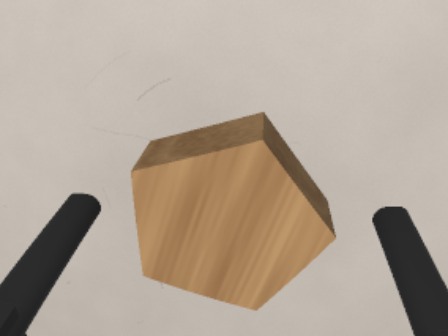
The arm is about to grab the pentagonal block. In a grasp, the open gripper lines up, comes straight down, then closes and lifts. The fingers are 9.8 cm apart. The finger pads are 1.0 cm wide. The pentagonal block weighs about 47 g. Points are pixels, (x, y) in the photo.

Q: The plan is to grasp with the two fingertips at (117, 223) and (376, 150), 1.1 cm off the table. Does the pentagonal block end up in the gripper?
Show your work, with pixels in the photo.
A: Way in: clear.
The fingers overlap it by 1.4 cm from their tips.
Width at the pads: 5.6 cm
Once gripped, the pads press on it about 20° from head-on.
Weight: about 47 g
Center of mass: (227, 214), 0.6 cm horizontally from the middle of where it's gripped
The pads can hold that.
Answer: Yes.
